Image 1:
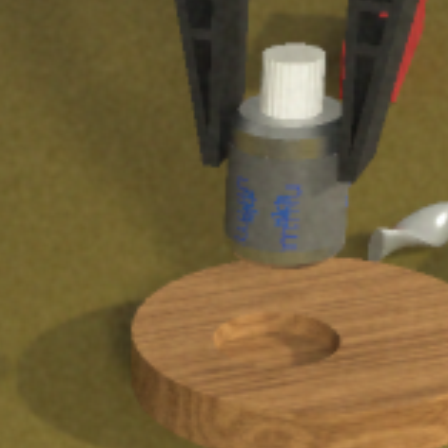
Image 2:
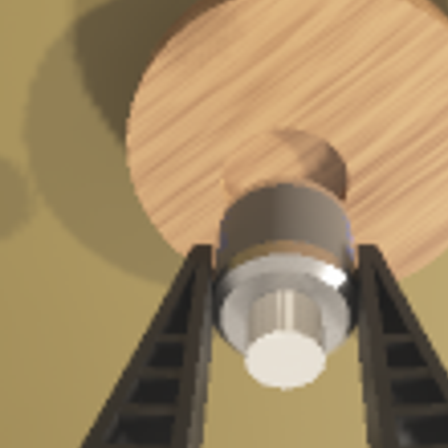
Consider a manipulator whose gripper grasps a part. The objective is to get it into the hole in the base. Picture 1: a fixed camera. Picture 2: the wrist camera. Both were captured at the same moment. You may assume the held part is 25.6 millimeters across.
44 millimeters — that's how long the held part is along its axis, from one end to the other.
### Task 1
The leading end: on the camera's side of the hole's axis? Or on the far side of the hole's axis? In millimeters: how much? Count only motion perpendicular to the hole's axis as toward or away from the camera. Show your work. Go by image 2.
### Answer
Image 2: leading end at (285, 226), hole at (284, 183)
Image 1: leading end at (283, 249), hole at (276, 339)
Let g be the gap along the axis, d the offset away from image 2's camera, and s the offset to the right in image 2
s ≈ 0.1 mm
In image 2 it looks 9.0 mm out along the axis: 0.5 g + 0.87 d = 9.0
In image 1 it looks 19.5 mm out along the axis: 0.9 g - 0.42 d - 0.12 s = 19.5
Solving: g = 20.9 mm, d = -1.7 mm
Answer: 1.7 mm to the camera's side
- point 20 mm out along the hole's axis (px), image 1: (280, 256)
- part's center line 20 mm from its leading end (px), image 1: (288, 162)
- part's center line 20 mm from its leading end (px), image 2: (285, 281)
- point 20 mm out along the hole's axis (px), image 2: (284, 230)
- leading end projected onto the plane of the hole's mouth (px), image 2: (285, 176)
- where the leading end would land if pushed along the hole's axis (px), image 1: (278, 336)
